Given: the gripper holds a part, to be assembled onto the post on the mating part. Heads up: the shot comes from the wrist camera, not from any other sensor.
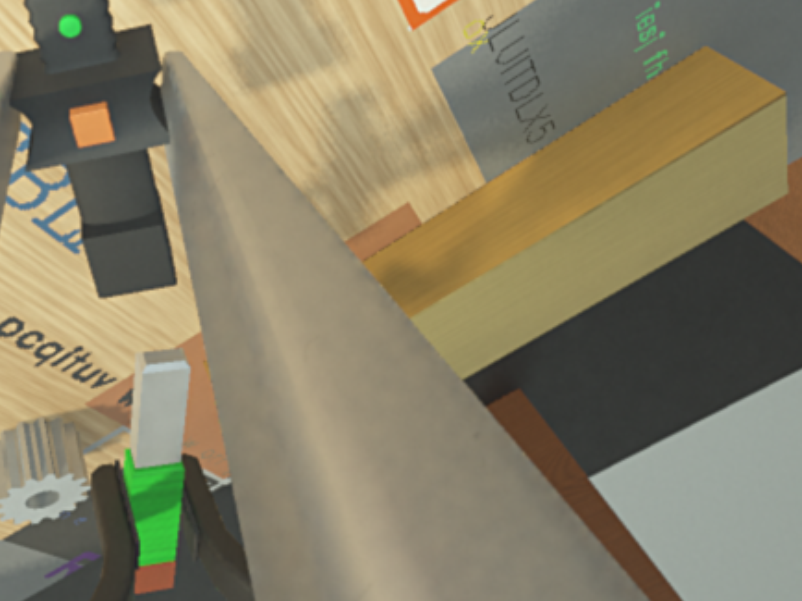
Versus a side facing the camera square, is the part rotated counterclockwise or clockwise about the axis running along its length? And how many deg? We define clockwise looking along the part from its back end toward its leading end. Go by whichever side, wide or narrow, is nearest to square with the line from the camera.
6.2 deg clockwise
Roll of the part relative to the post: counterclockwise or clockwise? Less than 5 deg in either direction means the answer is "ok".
Clockwise
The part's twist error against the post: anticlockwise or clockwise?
The twist error is clockwise.
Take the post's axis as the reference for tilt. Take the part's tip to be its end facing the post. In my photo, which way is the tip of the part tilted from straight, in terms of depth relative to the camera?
Away from the camera
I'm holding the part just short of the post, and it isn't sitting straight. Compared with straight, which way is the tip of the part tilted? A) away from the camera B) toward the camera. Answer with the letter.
A
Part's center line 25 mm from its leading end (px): (108,163)
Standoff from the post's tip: 0.010 m
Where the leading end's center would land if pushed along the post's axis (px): (133,314)
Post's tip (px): (163,356)
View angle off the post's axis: 45.6 deg
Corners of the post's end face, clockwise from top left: (142,352), (179,348), (184,360), (146,365)
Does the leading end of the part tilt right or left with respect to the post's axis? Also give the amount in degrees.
13.8 deg right
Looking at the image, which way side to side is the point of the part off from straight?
Right
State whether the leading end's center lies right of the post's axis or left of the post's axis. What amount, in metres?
0.006 m left
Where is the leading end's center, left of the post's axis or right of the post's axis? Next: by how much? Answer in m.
0.006 m left
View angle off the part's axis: 48.5 deg
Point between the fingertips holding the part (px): (90,89)
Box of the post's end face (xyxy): [142, 348, 184, 365]
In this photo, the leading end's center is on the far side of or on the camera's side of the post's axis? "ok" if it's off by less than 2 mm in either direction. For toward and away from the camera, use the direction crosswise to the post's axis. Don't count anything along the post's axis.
Far side
